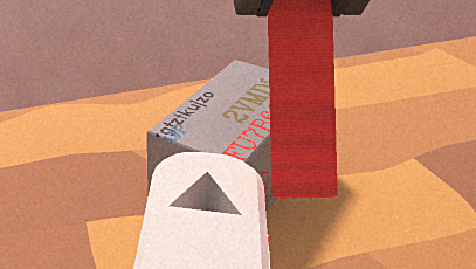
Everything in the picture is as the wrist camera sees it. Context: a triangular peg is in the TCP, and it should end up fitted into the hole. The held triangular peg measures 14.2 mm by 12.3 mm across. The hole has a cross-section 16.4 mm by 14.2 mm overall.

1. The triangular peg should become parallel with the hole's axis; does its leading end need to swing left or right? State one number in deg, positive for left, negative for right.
+4
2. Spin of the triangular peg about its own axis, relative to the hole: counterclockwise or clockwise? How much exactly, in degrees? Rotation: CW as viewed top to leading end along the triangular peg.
counterclockwise, 14°
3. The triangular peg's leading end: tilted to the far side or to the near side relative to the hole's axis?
near side
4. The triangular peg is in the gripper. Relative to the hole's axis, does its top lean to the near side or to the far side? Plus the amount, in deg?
far side, 21°
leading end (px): (297, 192)
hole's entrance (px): (205, 196)
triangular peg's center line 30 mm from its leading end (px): (294, 57)
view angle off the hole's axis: 51°
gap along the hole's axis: 4.0 mm
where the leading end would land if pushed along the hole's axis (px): (296, 207)
